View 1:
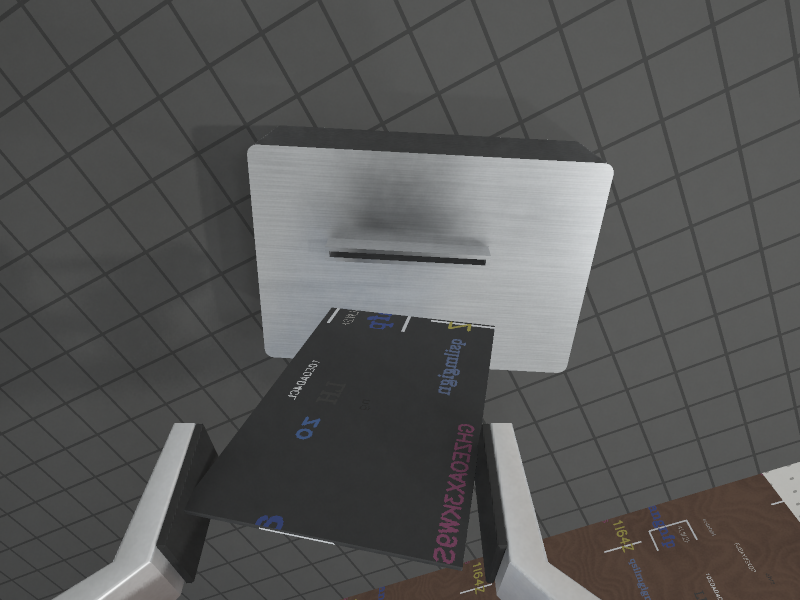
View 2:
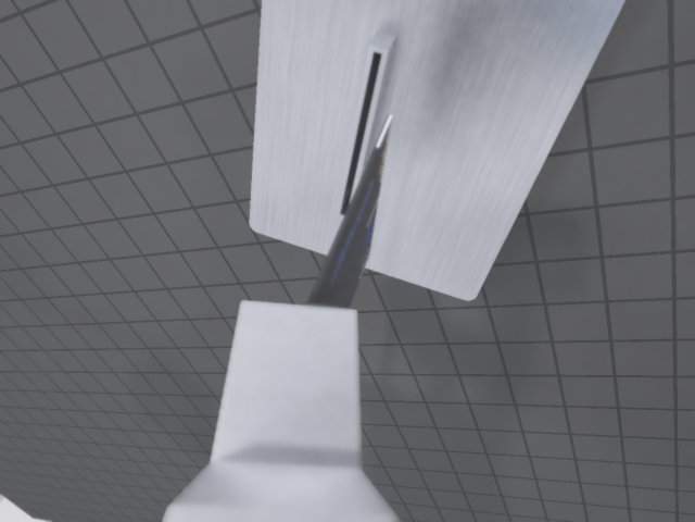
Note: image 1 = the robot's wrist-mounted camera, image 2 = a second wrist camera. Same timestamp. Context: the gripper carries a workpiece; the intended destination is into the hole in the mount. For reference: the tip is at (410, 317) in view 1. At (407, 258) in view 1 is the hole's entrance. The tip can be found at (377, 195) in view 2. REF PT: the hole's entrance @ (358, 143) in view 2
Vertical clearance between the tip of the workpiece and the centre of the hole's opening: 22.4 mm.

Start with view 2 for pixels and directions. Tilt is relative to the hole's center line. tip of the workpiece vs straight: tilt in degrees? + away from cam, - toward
-11.4°
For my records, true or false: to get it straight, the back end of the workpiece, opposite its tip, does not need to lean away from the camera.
True
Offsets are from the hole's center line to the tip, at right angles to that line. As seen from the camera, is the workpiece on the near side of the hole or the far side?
near
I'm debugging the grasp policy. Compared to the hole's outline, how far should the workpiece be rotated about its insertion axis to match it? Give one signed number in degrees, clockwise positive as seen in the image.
2.6°
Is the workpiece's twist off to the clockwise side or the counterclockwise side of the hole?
counterclockwise
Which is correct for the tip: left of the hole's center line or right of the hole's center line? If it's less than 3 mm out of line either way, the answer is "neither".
right
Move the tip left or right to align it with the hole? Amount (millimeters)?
10.5 mm left
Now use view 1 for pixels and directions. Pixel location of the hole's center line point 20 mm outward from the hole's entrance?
(406, 283)
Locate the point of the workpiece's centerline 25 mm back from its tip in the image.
(392, 358)
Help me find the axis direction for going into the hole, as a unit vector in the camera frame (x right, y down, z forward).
[0.03, -0.47, 0.88]
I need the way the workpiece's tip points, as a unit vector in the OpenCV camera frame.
[0.22, -0.43, 0.87]
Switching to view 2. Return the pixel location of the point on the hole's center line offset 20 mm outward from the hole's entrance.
(338, 183)
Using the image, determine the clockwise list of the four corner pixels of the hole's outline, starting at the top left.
(373, 52), (381, 54), (346, 215), (340, 213)
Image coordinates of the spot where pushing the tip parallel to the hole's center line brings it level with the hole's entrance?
(396, 149)
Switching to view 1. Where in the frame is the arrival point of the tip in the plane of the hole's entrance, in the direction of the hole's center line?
(411, 286)
